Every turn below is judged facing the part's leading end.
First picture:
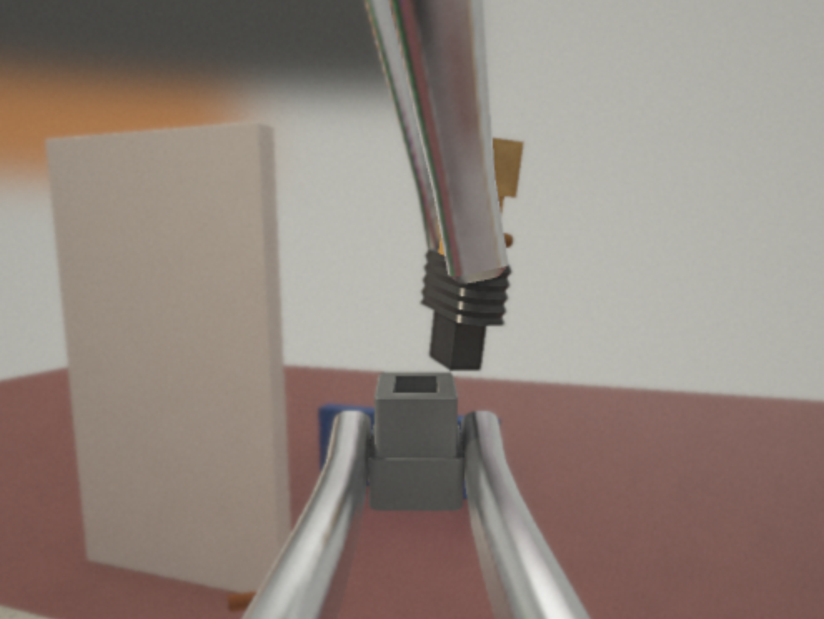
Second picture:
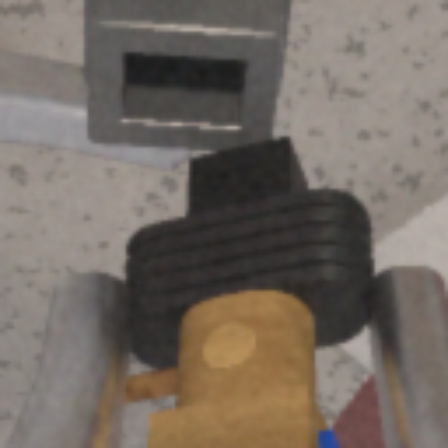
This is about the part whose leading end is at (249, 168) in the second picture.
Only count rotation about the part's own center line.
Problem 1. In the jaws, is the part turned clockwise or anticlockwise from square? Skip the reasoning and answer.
clockwise
